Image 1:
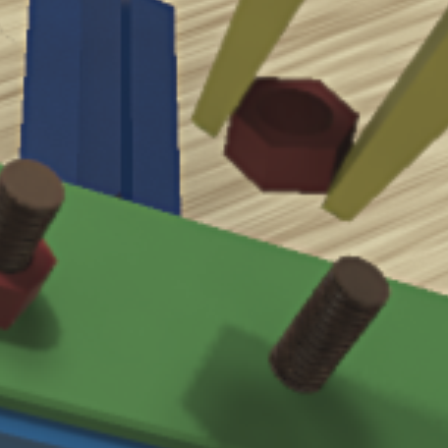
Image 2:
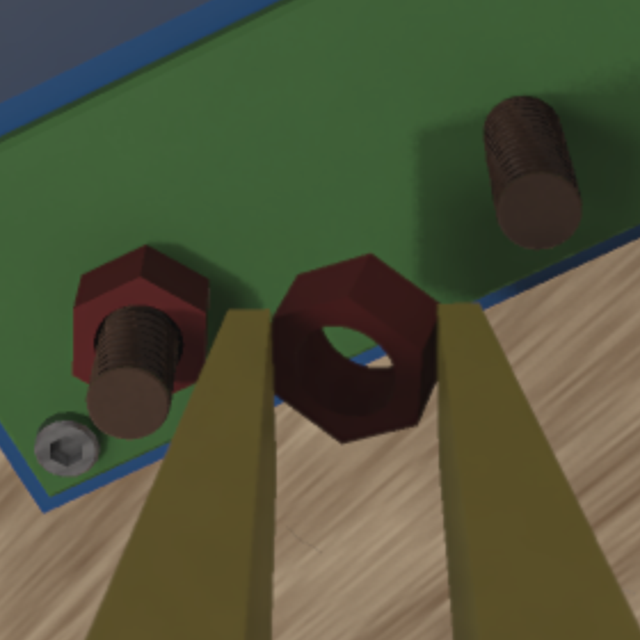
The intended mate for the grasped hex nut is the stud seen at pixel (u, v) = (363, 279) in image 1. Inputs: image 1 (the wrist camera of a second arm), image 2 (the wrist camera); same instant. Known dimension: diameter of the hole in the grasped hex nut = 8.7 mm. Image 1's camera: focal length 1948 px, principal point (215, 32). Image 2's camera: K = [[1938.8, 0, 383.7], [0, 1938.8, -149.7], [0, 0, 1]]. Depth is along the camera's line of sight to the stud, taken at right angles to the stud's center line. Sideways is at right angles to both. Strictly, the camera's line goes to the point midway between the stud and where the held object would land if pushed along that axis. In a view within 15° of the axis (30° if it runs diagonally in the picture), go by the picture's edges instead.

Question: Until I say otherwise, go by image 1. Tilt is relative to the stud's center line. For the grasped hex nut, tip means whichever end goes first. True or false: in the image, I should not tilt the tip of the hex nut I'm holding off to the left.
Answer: False
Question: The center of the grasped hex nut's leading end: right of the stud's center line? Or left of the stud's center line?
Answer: Left
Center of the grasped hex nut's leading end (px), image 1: (286, 158)
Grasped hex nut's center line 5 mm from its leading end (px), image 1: (293, 124)
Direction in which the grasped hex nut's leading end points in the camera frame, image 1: [-0.13, 0.81, 0.57]
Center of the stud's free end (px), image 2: (540, 212)
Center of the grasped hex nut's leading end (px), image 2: (368, 323)
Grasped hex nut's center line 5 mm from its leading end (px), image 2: (351, 358)
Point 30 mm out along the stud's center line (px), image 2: (581, 399)
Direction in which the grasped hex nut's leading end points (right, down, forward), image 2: [0.29, -0.36, 0.89]
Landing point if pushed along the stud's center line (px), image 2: (366, 258)
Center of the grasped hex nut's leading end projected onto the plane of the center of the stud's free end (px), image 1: (241, 224)
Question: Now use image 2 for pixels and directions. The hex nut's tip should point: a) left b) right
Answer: a
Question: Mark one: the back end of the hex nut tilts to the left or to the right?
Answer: left
